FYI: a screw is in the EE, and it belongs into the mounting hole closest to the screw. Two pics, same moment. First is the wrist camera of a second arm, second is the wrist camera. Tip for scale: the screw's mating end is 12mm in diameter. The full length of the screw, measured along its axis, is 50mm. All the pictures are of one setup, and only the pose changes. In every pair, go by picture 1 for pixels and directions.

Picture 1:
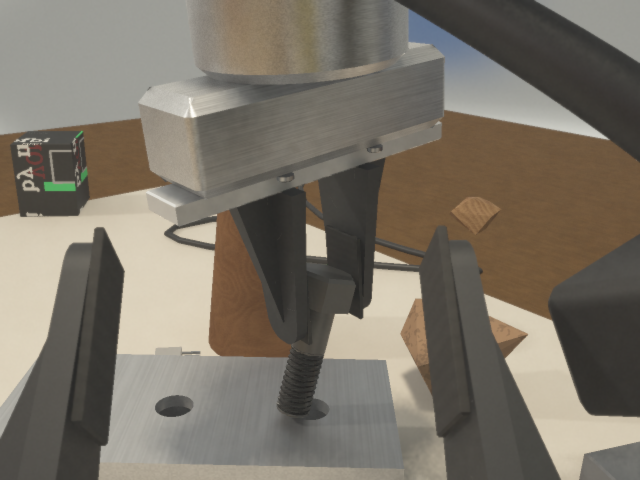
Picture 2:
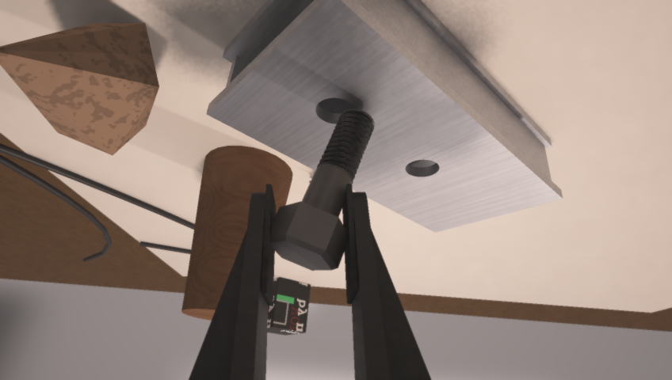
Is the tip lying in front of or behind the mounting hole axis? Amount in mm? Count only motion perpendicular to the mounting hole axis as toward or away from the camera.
4.5 mm in front

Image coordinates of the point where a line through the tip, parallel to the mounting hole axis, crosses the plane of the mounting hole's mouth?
(292, 416)

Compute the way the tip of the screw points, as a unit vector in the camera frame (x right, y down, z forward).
[-0.24, 0.95, 0.20]

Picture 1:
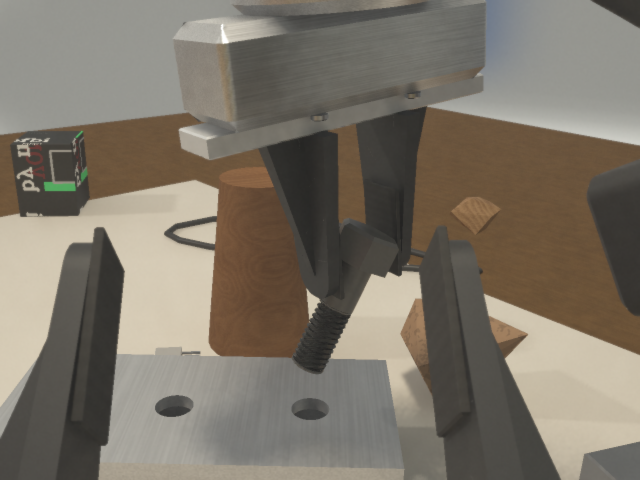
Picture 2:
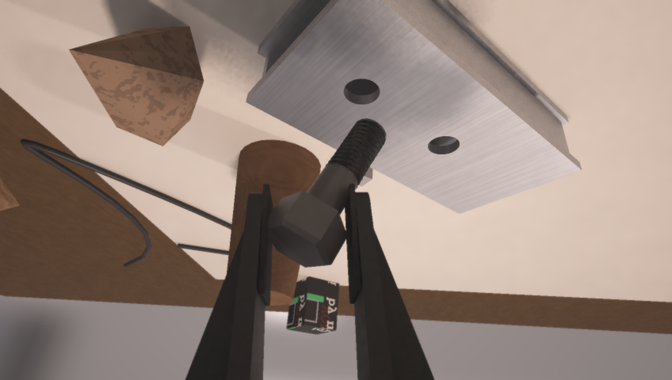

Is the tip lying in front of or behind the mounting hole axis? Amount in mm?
4.1 mm in front

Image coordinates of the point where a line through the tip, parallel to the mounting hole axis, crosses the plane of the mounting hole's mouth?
(306, 415)

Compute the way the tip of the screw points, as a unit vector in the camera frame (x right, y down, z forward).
[-0.42, 0.89, 0.20]

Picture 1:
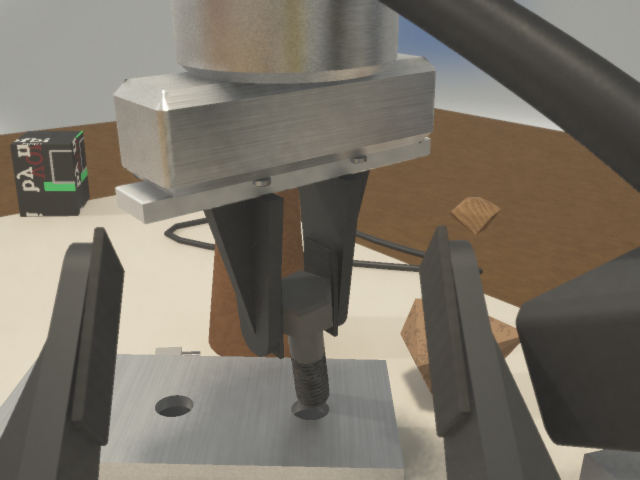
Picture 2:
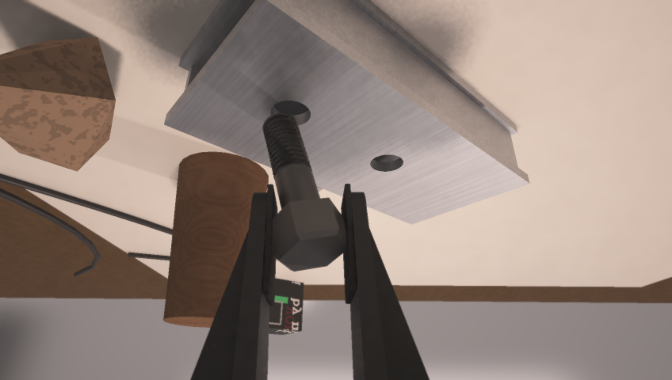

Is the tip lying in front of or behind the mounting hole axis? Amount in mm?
4.7 mm behind

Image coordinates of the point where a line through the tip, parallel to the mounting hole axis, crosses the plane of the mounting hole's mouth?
(312, 401)

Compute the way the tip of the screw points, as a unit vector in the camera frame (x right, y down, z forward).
[0.08, 0.78, 0.63]
